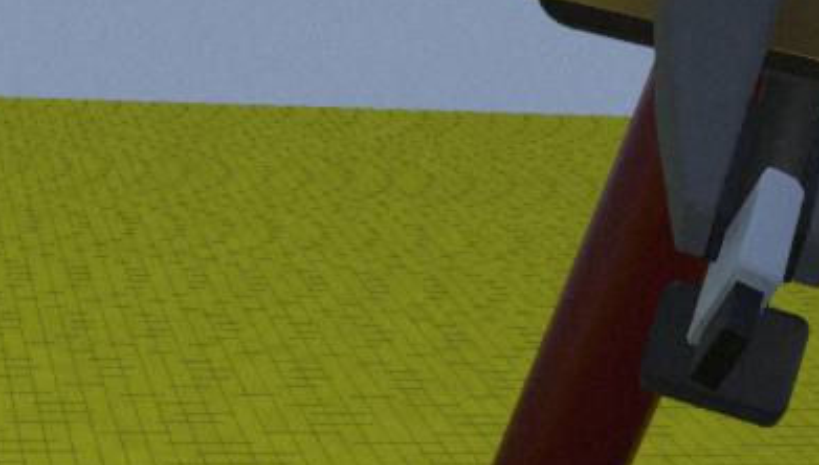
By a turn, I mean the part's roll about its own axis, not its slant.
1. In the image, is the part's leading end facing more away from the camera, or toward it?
Toward
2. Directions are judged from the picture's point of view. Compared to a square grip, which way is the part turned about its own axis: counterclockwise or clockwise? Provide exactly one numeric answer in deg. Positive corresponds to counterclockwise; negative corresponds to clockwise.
-13
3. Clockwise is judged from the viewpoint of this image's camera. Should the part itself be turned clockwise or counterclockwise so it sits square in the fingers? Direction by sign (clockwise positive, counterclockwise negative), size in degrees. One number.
-13
